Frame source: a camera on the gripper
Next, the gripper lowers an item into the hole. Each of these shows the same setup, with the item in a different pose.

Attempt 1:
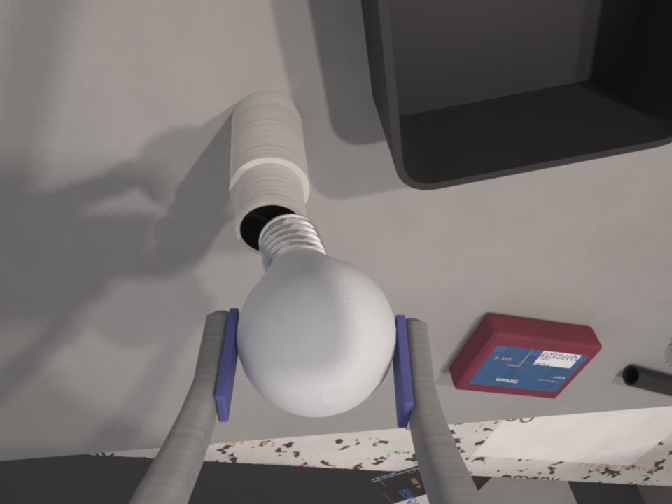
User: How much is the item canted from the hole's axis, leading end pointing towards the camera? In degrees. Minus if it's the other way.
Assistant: -6
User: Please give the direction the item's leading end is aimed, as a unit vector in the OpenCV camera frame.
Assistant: [-0.23, -0.58, 0.78]

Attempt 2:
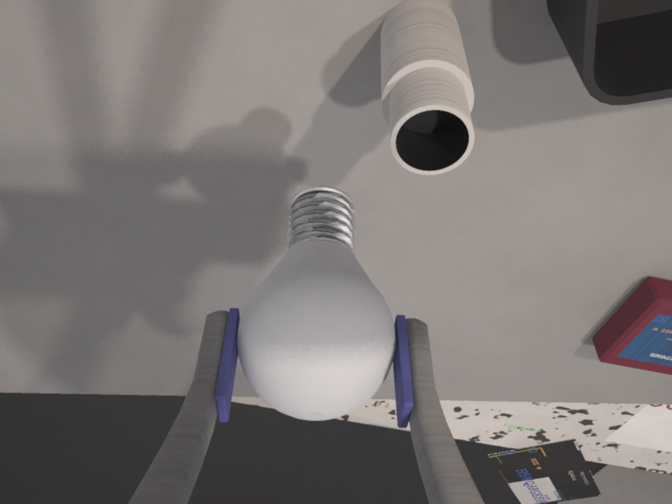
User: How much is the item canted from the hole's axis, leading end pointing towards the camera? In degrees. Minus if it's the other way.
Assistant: +11
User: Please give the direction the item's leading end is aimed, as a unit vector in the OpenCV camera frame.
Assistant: [0.02, -0.83, 0.56]

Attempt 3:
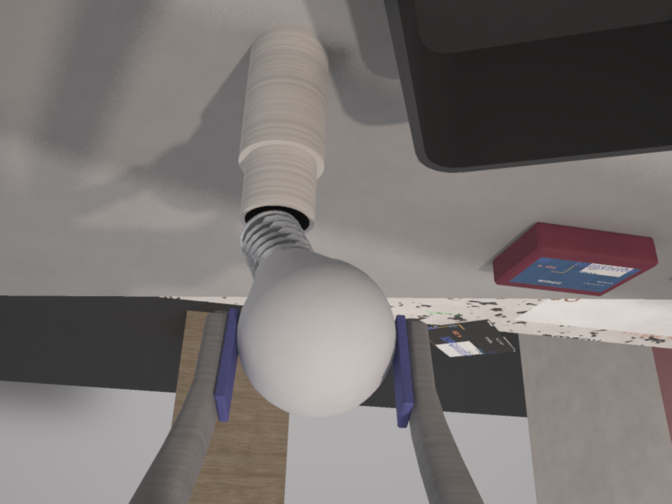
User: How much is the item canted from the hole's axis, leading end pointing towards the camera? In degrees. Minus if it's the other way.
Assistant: -27
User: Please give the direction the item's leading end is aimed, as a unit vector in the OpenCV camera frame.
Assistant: [-0.36, -0.61, 0.71]
